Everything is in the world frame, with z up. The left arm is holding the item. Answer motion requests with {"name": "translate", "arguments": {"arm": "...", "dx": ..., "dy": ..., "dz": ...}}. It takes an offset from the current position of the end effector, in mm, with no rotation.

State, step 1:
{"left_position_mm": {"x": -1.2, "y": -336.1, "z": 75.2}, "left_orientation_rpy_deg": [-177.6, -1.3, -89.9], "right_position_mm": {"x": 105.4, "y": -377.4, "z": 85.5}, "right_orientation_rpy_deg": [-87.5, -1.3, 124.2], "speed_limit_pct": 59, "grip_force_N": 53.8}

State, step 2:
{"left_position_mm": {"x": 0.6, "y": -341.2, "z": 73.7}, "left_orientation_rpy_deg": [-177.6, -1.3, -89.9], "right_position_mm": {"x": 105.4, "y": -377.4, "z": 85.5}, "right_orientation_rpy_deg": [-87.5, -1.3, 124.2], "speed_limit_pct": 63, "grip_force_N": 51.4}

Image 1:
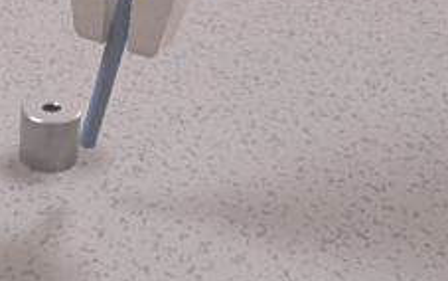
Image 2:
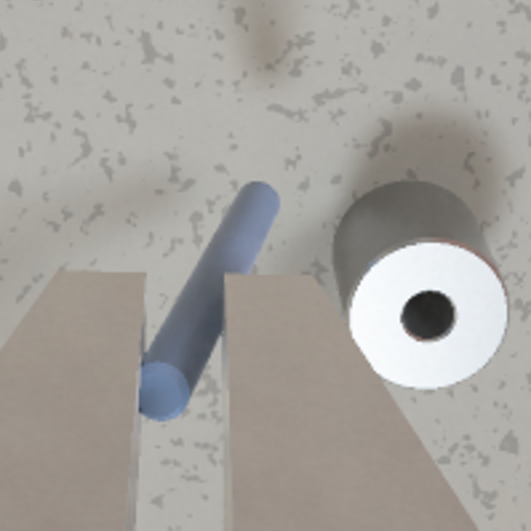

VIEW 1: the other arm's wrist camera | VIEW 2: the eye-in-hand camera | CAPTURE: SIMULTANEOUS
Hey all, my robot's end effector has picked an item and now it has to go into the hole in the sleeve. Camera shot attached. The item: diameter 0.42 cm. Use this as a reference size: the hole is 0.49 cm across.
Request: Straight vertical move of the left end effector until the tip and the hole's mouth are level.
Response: {"name": "translate", "arguments": {"arm": "left", "dx": 0.0, "dy": 0.0, "dz": -0.5}}
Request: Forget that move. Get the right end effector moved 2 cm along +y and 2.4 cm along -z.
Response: {"name": "translate", "arguments": {"arm": "right", "dx": 0.0, "dy": 20.0, "dz": -24.0}}
